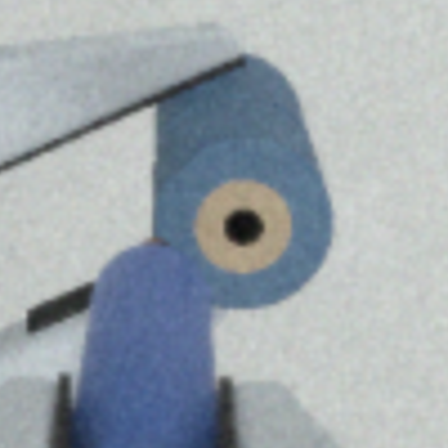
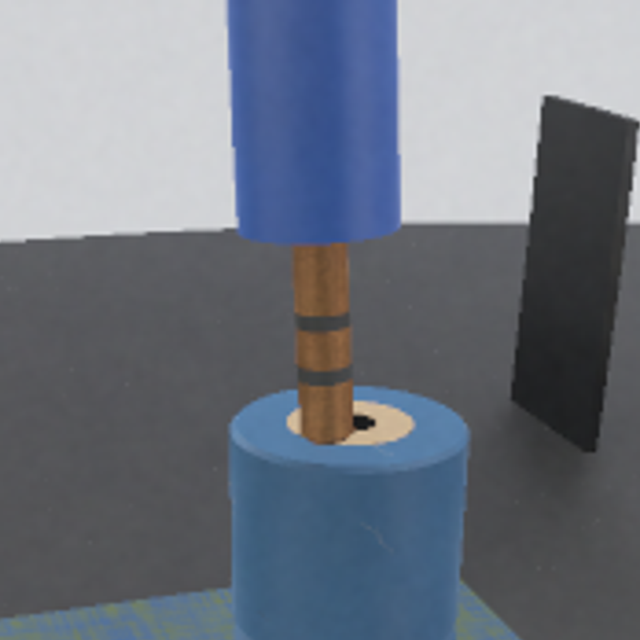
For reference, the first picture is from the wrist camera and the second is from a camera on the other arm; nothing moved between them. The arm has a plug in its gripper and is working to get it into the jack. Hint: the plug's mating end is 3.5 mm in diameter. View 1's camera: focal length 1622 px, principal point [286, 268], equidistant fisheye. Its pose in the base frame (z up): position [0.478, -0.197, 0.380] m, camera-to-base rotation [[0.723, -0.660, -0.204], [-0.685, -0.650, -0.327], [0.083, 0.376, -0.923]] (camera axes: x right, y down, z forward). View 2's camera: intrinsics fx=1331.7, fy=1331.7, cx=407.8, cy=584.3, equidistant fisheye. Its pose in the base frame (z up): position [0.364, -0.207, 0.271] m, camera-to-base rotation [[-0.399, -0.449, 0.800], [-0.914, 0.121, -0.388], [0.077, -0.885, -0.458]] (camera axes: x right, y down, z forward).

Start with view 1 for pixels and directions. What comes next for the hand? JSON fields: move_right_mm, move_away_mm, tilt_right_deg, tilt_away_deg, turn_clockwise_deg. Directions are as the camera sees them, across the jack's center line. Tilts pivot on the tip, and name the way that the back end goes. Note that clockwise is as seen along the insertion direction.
{"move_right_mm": 8.5, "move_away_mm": -1.4, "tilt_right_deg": 1, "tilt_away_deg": 4, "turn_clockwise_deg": 0}
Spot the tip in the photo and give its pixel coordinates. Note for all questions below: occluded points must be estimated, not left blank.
[154, 254]
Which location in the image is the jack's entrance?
[243, 227]
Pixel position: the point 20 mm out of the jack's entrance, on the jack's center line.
[255, 305]
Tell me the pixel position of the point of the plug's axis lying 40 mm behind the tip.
[144, 416]
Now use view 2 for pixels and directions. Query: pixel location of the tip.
[327, 438]
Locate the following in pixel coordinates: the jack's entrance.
[350, 422]
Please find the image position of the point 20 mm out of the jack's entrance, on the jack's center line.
[359, 144]
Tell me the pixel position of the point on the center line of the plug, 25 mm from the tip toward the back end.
[313, 50]
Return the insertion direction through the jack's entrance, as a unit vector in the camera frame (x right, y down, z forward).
[-0.04, 0.89, 0.46]
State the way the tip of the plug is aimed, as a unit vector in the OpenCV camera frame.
[0.02, 0.89, 0.45]
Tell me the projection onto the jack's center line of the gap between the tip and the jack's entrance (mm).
2 mm
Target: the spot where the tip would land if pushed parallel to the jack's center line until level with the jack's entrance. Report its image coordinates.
[326, 466]
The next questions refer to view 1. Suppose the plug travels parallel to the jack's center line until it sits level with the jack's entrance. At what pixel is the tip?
[154, 247]
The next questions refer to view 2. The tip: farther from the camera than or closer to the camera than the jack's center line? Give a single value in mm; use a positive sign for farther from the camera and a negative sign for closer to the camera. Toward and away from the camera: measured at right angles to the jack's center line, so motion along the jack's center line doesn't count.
-8
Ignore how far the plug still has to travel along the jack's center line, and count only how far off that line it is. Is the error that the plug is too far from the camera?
No
